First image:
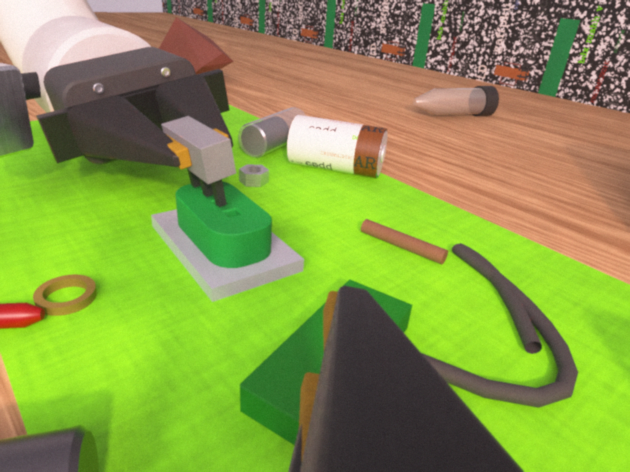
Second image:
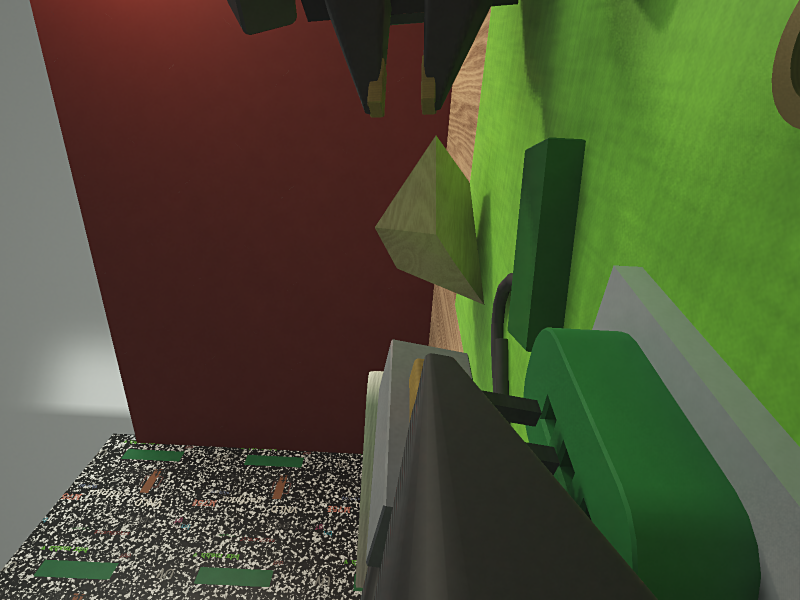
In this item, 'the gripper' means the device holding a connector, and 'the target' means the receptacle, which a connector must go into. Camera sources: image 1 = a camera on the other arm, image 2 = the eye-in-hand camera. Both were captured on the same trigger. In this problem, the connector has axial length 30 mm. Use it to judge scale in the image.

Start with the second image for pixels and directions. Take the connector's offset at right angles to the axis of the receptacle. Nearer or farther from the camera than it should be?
nearer

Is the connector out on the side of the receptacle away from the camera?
No

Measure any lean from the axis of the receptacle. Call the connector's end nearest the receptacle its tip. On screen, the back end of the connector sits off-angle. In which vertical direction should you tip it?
Down

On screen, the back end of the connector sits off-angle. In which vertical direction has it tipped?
Up

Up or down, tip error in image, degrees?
Down 6.0°

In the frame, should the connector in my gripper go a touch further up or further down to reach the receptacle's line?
down

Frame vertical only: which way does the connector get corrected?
Toward the bottom

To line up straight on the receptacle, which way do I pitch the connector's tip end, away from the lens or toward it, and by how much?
Toward the lens, 7.1°

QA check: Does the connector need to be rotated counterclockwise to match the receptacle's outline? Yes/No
No

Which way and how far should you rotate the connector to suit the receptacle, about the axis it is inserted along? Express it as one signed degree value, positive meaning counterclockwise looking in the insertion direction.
-3.0°

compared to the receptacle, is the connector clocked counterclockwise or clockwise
counterclockwise
